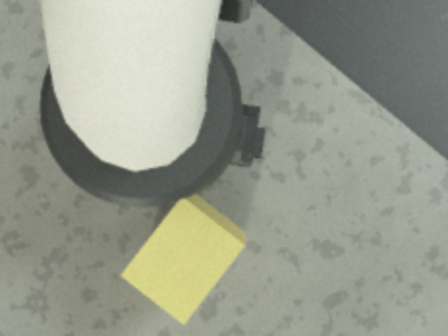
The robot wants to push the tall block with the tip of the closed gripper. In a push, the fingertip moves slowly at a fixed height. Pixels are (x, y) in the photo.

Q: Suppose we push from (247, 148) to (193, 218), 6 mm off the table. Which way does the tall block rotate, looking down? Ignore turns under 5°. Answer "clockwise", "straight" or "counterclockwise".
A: counterclockwise
